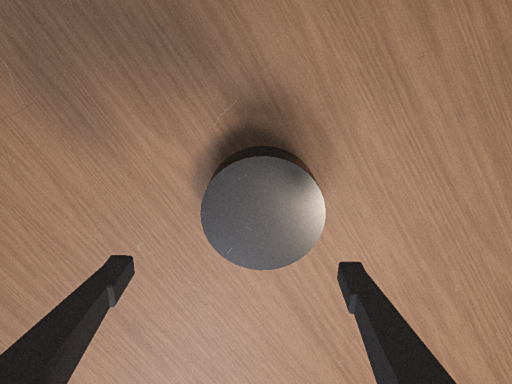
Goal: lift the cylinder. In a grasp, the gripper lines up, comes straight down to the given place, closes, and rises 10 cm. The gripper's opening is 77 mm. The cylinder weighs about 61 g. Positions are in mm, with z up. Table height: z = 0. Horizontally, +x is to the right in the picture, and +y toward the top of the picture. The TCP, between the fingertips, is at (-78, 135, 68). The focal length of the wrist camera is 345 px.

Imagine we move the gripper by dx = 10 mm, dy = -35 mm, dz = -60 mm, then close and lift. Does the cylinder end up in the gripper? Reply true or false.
false

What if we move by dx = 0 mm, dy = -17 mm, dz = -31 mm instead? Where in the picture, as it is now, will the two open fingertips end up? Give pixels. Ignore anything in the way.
(161, 259) and (321, 264)

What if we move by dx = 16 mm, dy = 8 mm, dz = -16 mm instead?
(183, 227) and (369, 232)

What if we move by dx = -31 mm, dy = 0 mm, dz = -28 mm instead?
(89, 230) and (257, 234)
